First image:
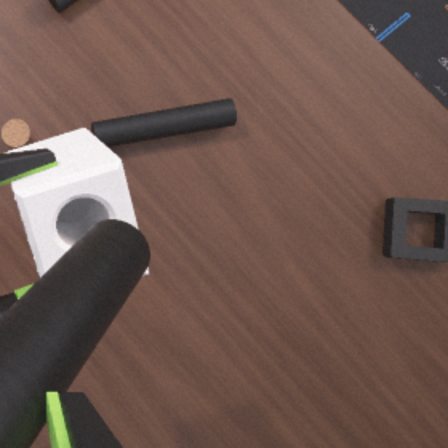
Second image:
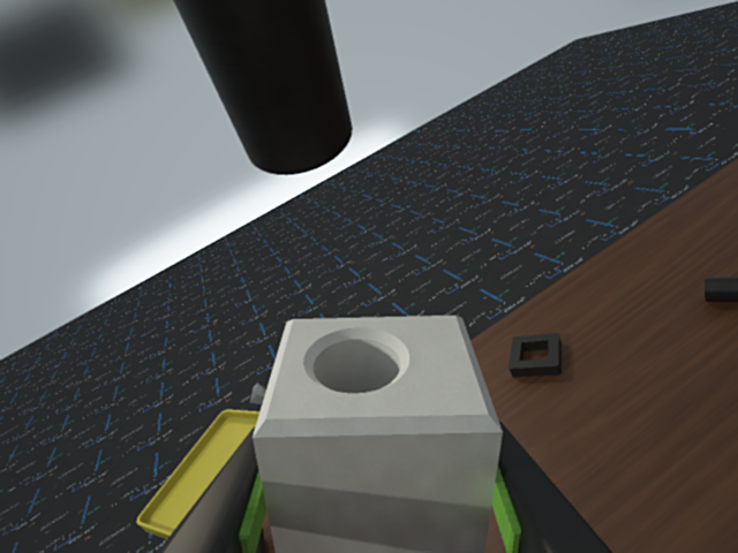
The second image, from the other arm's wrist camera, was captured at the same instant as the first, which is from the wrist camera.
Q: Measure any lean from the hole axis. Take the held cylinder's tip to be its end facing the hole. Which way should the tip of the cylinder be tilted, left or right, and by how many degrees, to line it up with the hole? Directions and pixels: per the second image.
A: Left, 10 degrees

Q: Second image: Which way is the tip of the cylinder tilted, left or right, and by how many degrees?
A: Right, 10 degrees

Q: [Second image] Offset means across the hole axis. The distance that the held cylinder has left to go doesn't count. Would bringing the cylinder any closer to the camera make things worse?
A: No

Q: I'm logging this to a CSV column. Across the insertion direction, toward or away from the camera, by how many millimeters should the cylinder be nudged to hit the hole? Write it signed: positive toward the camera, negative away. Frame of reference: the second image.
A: 2.4

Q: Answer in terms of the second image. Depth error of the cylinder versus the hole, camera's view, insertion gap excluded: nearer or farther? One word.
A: farther

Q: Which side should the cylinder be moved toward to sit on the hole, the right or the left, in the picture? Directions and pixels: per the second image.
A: right

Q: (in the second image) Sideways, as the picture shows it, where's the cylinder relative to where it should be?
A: Too far left

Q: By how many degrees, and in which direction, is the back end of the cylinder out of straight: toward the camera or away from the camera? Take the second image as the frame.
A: 28°, toward the camera

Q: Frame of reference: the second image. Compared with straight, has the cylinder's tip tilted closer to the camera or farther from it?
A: Farther from the camera.
